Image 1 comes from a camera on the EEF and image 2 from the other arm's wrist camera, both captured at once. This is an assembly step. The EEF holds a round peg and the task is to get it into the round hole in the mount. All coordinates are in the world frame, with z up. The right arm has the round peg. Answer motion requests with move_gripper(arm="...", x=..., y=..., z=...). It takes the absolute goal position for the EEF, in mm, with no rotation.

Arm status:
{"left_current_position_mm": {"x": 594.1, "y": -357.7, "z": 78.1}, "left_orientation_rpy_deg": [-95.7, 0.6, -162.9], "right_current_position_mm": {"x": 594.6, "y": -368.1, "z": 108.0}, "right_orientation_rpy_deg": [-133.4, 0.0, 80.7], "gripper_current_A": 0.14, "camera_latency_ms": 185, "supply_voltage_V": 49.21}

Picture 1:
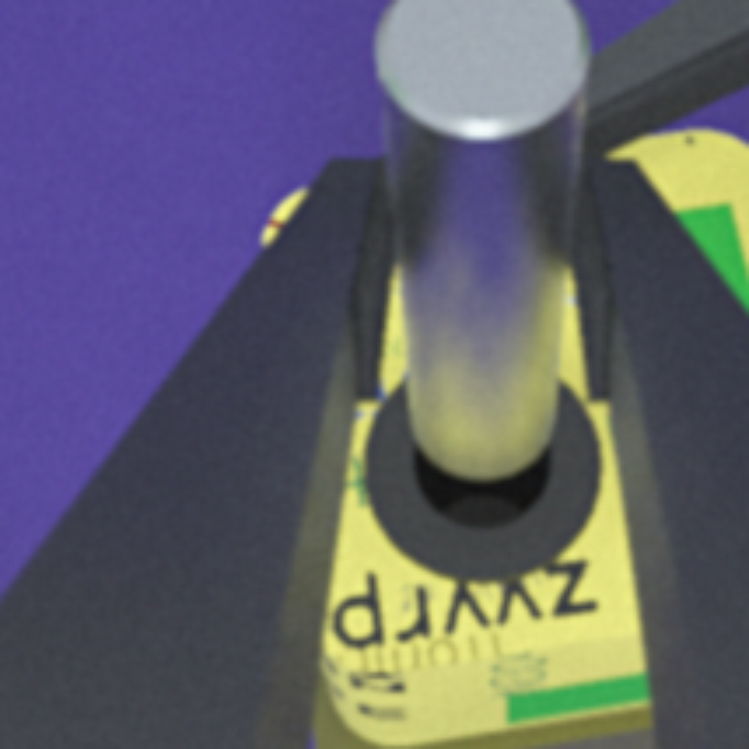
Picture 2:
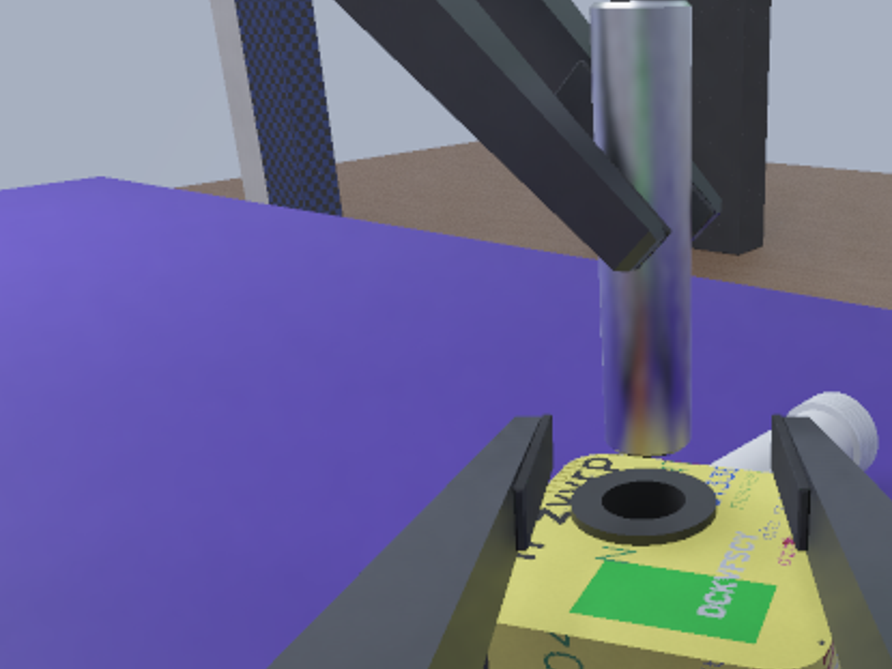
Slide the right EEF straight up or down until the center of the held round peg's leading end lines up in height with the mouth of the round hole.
move_gripper(arm="right", x=594.6, y=-368.1, z=96.3)
